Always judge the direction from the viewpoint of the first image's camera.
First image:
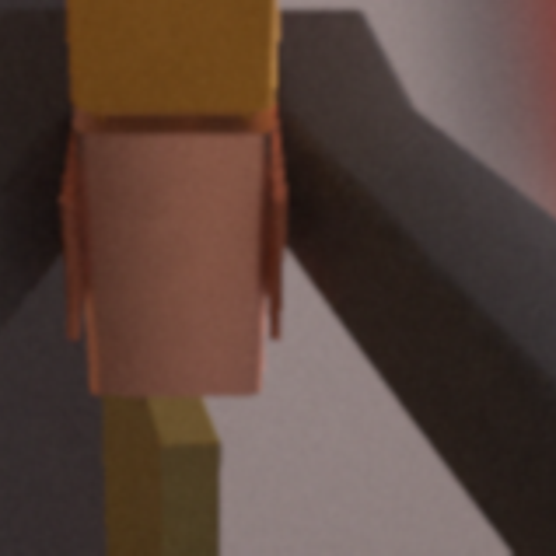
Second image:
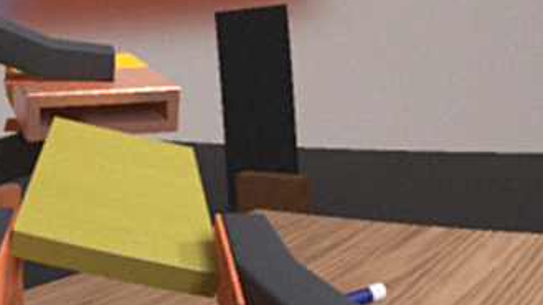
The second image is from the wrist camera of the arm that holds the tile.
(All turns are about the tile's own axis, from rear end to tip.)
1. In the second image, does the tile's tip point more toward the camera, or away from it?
away

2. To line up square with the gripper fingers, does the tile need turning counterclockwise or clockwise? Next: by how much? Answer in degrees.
12° clockwise

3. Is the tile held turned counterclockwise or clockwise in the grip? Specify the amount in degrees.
12° counterclockwise
